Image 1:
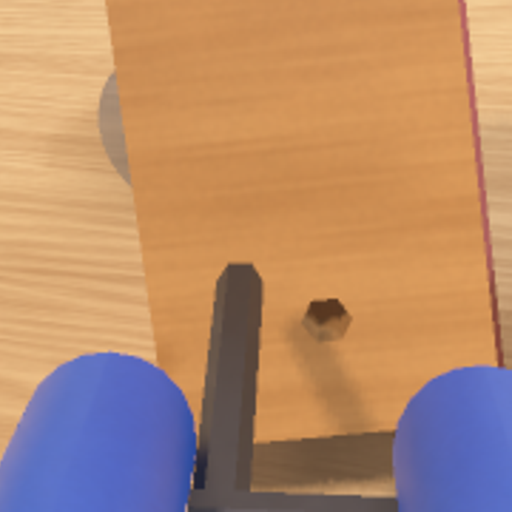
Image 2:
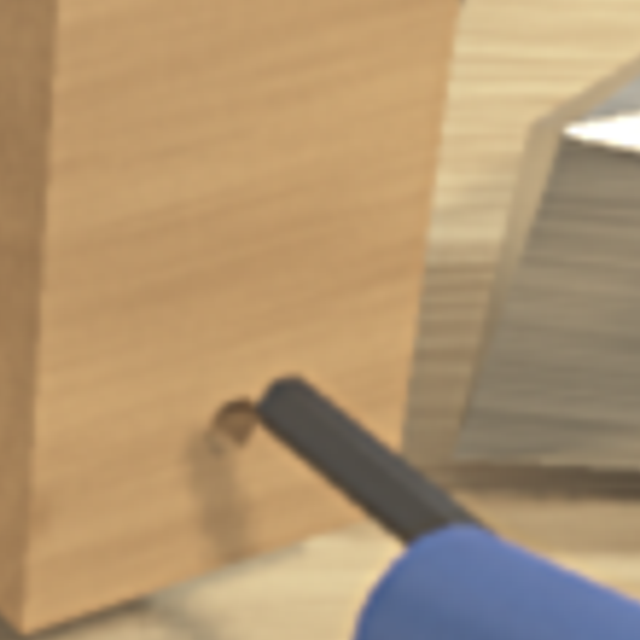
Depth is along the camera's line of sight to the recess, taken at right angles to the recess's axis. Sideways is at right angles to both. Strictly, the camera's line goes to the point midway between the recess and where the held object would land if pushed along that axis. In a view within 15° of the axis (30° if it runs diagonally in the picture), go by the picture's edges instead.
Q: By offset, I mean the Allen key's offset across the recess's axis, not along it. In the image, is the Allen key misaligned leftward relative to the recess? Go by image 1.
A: Yes

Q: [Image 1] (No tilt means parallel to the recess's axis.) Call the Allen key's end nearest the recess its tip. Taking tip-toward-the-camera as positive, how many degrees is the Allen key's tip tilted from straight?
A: 2 degrees

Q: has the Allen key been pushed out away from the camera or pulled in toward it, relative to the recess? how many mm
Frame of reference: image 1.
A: pulled in toward the camera, 8.6 mm

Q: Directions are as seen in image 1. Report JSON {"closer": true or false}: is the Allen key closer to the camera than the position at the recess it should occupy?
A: {"closer": true}

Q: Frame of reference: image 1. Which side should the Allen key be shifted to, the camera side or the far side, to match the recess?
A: The far side, 8.6 mm.

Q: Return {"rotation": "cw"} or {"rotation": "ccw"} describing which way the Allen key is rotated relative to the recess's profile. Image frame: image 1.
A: {"rotation": "cw"}

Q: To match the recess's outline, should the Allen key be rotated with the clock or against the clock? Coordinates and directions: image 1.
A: against

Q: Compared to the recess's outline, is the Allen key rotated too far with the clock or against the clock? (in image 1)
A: with
